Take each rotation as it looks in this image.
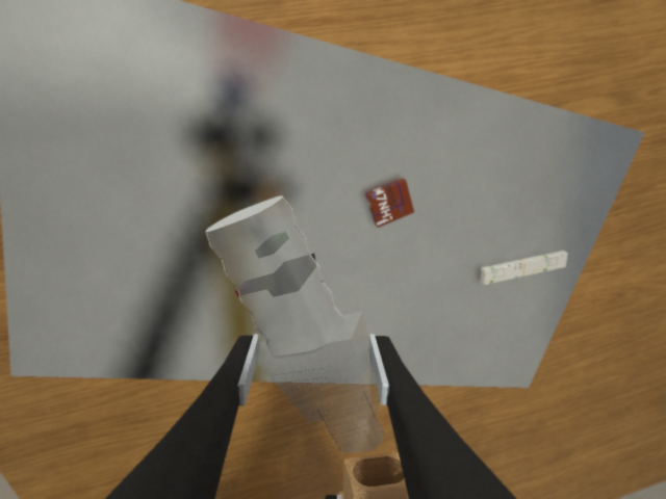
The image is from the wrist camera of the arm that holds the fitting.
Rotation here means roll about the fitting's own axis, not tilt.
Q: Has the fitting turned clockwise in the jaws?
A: Yes
